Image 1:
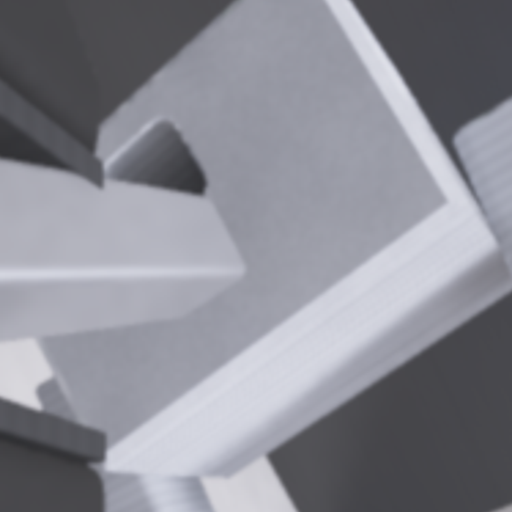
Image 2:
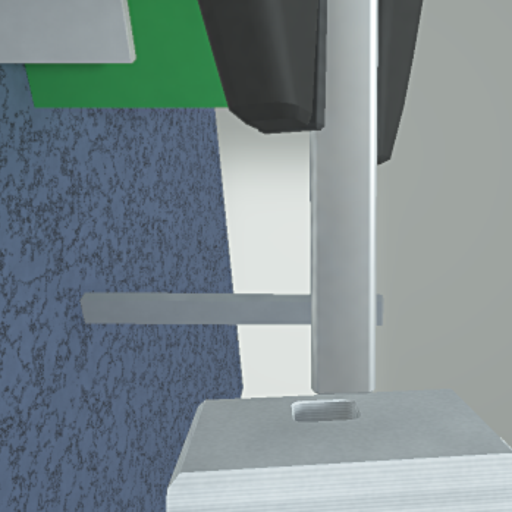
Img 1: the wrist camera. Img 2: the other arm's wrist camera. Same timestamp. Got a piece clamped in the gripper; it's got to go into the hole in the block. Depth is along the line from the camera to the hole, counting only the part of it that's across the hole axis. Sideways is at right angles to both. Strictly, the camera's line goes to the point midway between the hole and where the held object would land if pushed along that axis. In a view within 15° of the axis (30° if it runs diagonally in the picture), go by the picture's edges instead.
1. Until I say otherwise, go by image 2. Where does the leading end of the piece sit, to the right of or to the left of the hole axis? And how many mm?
3 mm right
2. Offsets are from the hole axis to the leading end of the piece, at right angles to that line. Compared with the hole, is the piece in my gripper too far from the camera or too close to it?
It's too close to the camera.
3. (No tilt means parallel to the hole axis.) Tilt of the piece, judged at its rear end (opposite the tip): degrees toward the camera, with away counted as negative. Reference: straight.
12°
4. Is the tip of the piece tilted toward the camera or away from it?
away
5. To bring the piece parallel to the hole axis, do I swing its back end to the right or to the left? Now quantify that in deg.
0 deg
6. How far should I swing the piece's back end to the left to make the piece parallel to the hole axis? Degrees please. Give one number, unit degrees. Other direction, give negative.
0
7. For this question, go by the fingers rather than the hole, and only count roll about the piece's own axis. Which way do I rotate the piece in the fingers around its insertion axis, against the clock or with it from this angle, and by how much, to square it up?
With the clock, 24°
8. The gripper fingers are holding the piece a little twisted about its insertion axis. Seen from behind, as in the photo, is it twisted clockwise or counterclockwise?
Counterclockwise
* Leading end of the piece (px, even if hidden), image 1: x=191, y=258
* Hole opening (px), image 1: x=151, y=181
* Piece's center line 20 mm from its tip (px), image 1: x=121, y=257
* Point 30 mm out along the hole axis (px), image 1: x=0, y=89
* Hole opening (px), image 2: x=325, y=409
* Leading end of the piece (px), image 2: x=342, y=380
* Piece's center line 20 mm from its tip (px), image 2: x=342, y=236
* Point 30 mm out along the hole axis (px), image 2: x=323, y=214
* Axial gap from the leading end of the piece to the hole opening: 8 mm
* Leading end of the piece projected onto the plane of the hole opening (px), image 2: x=343, y=438
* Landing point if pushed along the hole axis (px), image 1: x=219, y=272
